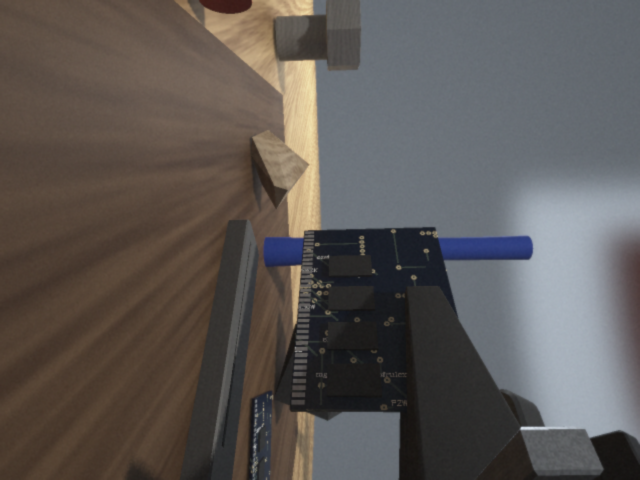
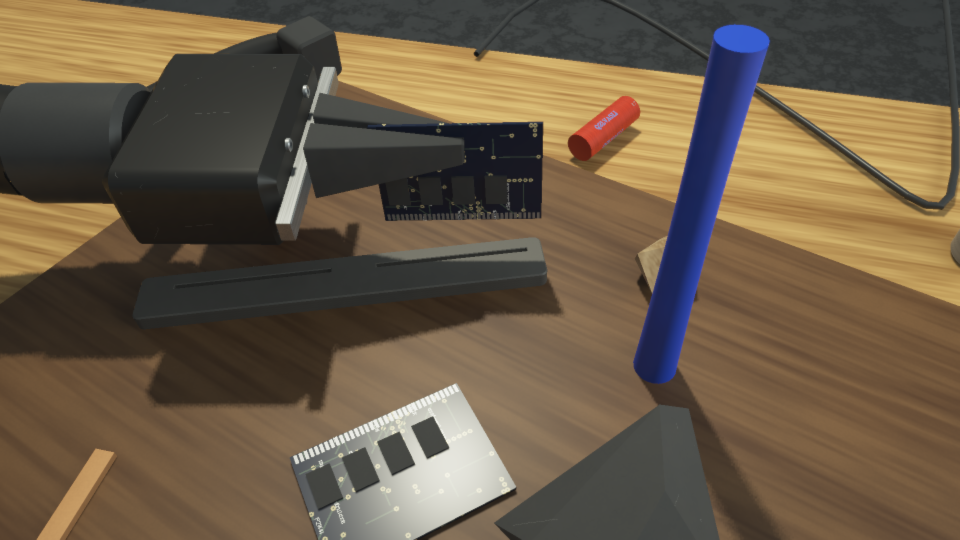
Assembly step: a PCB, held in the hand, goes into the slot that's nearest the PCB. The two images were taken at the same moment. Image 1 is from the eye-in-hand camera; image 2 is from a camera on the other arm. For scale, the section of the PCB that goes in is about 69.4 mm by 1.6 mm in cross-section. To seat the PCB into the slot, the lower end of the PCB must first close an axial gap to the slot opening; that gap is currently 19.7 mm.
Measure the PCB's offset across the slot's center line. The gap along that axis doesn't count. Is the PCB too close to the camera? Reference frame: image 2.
No.
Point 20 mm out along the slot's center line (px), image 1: (299, 328)
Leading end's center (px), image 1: (298, 304)
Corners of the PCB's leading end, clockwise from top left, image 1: (303, 232), (304, 235), (290, 406), (289, 404)
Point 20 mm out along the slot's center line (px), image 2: (449, 226)
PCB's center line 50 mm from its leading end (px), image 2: (455, 124)
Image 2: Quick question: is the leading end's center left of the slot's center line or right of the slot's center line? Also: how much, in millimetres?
Right, 6.3 mm
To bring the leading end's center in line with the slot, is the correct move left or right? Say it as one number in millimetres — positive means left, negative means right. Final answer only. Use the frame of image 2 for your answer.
6.3
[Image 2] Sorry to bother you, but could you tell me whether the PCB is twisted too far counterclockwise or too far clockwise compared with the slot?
Clockwise
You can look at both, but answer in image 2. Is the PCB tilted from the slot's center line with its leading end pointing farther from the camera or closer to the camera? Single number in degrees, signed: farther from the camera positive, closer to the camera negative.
-1.5
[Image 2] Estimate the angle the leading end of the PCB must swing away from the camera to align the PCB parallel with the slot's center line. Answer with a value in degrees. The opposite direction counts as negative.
1.5
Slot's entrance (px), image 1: (239, 328)
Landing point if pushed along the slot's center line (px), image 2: (465, 249)
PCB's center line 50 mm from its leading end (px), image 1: (452, 302)
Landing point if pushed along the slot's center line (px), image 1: (239, 305)
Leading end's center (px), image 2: (463, 218)
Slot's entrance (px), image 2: (452, 257)
